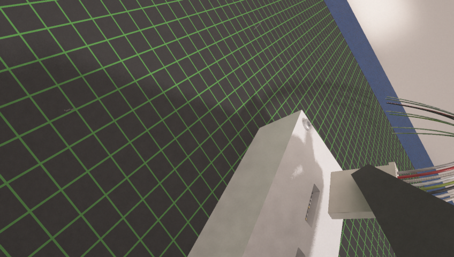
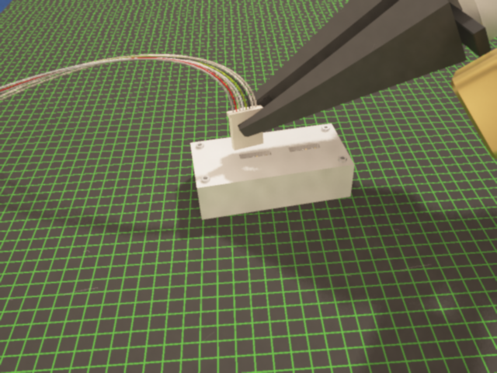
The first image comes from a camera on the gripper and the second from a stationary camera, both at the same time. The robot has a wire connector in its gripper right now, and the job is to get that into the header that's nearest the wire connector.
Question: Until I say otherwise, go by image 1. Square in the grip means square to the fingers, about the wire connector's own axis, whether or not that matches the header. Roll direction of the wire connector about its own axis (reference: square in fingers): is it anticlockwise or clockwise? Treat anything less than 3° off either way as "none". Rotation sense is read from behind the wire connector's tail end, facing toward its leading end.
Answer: Anticlockwise
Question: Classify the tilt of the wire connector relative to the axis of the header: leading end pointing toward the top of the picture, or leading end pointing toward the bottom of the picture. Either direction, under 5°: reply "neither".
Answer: Up
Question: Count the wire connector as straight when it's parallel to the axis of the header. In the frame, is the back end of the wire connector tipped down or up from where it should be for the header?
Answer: down
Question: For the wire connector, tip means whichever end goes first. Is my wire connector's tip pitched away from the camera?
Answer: No.
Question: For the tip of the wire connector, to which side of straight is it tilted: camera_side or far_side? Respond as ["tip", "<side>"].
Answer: ["tip", "camera_side"]
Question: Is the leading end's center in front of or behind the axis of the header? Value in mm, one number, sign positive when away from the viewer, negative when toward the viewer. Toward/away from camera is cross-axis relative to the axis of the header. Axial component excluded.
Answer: 3.4
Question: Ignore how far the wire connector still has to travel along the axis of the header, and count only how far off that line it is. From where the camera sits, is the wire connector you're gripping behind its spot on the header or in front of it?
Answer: Behind
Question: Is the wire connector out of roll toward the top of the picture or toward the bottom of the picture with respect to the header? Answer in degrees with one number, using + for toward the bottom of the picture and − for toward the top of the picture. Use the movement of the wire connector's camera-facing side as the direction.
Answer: 11
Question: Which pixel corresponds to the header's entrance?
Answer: [313, 204]
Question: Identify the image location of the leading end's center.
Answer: [331, 194]
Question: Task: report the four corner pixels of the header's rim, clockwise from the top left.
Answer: [314, 183], [320, 191], [311, 228], [304, 219]
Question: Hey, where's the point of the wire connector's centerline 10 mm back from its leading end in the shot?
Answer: [358, 192]
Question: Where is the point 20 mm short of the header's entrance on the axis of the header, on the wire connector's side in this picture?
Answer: [364, 194]
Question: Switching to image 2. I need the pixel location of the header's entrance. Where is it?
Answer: [255, 154]
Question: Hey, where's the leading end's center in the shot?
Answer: [248, 145]
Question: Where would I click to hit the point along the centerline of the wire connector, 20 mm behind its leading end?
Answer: [245, 114]
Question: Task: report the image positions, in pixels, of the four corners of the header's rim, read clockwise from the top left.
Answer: [238, 154], [269, 150], [271, 154], [240, 159]
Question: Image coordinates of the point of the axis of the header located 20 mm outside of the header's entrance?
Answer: [253, 127]
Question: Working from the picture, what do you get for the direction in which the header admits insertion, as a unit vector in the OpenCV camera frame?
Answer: [0.04, 0.76, 0.65]
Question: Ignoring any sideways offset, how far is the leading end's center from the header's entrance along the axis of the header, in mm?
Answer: 6.8 mm
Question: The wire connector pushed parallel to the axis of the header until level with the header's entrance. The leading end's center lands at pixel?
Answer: [248, 155]
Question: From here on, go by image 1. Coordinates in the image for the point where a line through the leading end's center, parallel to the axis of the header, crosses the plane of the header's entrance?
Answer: [315, 197]
